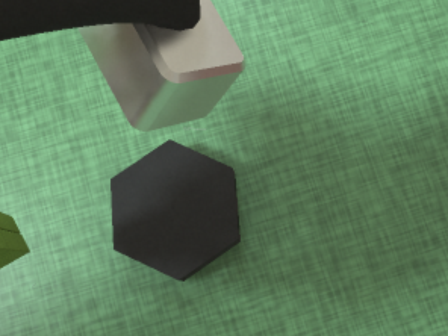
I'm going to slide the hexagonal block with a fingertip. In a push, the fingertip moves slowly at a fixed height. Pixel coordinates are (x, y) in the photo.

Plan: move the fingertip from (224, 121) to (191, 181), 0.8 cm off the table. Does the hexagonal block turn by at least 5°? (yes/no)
no
